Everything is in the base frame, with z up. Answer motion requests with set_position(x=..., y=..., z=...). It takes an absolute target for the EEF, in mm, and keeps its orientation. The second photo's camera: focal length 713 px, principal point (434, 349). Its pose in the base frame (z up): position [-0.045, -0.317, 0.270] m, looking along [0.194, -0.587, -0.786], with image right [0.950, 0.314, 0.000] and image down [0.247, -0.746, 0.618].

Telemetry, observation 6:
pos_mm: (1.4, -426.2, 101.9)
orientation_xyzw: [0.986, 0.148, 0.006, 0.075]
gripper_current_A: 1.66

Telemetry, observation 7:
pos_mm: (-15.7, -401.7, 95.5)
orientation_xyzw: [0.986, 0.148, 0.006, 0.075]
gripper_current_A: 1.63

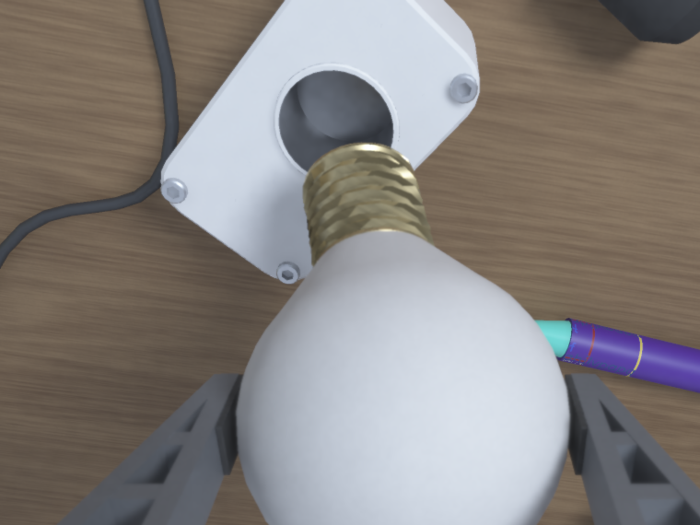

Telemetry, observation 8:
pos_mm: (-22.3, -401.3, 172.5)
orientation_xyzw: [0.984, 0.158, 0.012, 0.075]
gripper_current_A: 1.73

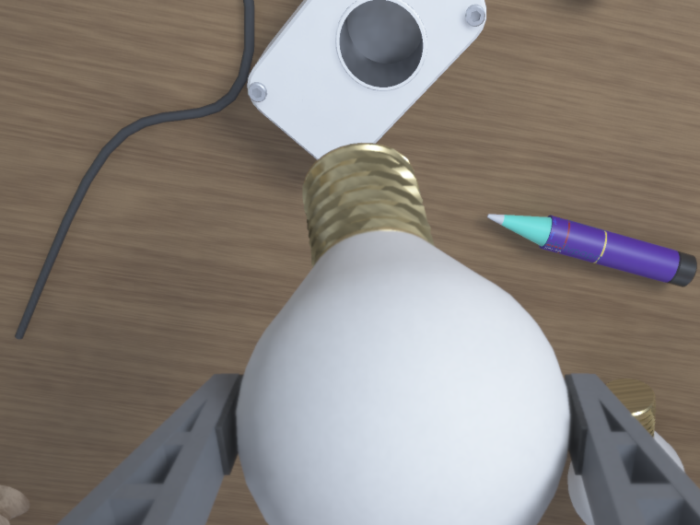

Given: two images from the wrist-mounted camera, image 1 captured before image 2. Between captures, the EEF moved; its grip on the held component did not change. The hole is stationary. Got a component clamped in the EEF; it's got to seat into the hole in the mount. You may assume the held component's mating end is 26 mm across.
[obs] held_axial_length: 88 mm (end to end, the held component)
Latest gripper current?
1.73 A
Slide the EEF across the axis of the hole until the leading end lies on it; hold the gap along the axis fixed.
set_position(x=-24.2, y=-396.9, z=172.5)
